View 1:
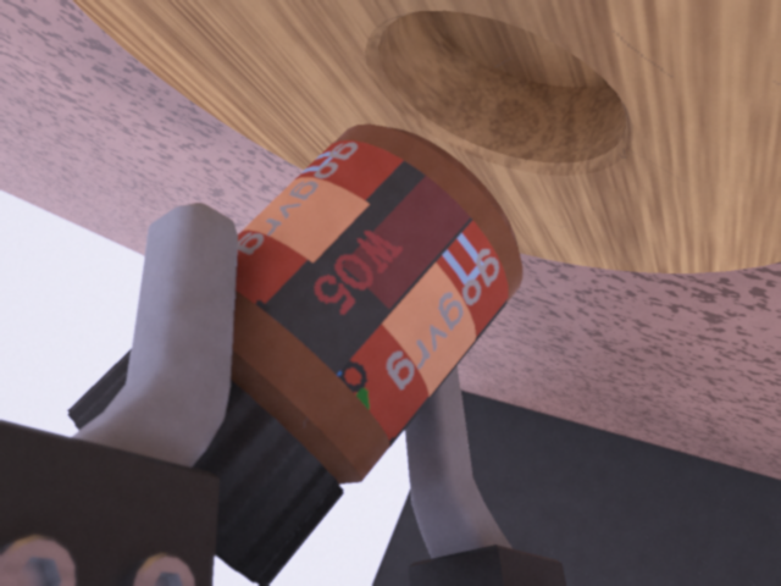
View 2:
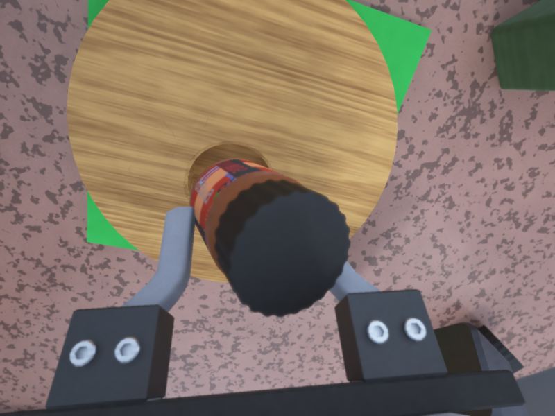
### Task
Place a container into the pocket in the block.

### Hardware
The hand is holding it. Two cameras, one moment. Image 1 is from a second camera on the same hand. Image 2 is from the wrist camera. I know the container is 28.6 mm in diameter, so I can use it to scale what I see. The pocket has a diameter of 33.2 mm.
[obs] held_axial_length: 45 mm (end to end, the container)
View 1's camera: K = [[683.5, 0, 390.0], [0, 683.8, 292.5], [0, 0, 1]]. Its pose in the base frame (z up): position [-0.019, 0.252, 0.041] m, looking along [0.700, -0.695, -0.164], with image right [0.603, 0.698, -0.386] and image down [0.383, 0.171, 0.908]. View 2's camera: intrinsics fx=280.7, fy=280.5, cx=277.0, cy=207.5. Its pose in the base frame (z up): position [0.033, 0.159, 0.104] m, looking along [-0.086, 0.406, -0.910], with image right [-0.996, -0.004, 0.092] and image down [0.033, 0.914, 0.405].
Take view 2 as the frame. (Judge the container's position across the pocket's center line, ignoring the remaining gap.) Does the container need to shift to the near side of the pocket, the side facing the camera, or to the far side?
far

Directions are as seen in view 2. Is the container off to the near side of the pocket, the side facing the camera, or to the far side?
near

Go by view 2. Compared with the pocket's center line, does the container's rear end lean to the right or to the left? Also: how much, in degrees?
17.8° right

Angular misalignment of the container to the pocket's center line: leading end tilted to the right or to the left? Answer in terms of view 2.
left

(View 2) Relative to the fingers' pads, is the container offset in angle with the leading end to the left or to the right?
left

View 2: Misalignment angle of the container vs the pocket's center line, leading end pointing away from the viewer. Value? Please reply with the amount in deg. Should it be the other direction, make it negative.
10.0

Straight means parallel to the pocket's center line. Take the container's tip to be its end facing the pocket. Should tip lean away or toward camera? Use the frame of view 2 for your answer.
toward

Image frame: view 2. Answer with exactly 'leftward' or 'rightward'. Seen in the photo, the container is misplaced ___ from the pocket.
rightward
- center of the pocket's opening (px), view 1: (493, 105)
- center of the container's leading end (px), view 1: (434, 207)
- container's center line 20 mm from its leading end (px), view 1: (328, 323)
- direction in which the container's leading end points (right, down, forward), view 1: [0.63, -0.71, 0.32]
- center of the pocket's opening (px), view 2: (230, 187)
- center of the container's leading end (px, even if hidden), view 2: (232, 200)
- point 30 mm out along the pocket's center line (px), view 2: (224, 221)
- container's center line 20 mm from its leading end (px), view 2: (252, 218)
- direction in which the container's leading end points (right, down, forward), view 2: [-0.42, -0.28, 0.86]
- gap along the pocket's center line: 15.8 mm
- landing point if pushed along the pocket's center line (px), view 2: (234, 184)
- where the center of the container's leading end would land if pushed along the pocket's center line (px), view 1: (481, 98)

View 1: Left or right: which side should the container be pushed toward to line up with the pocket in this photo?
right
